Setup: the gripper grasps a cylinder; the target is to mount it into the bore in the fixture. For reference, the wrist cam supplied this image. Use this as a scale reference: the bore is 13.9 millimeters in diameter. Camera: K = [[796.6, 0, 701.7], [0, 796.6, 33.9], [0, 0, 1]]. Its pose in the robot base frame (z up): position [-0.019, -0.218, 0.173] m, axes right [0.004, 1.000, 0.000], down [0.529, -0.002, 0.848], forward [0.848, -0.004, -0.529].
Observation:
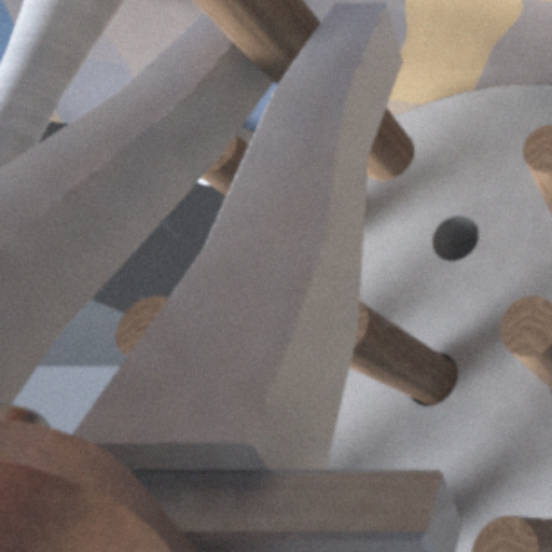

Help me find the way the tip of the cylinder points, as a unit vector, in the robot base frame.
[1.00, 0.00, -0.02]
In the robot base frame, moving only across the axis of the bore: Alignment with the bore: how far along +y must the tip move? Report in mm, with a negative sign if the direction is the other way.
-4.4
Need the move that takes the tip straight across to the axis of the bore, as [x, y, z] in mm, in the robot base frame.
[0.0, -4.4, -3.7]
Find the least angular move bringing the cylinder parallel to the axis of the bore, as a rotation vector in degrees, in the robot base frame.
[0, -1, 0]
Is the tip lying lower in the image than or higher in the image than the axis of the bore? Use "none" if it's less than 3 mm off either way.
lower
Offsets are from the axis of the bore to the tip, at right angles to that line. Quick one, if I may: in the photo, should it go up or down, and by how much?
Up, 3.7 mm
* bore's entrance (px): [455, 238]
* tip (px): [387, 155]
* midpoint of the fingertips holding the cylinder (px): [310, 33]
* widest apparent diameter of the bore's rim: 50 px
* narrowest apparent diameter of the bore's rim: 42 px
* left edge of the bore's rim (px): [432, 238]
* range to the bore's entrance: 25.6 cm
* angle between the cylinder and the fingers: 66.2°
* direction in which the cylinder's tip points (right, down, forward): [0.00, 0.52, 0.86]
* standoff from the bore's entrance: 70.4 mm
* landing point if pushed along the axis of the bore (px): [468, 250]
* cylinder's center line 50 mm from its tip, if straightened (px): [285, 35]
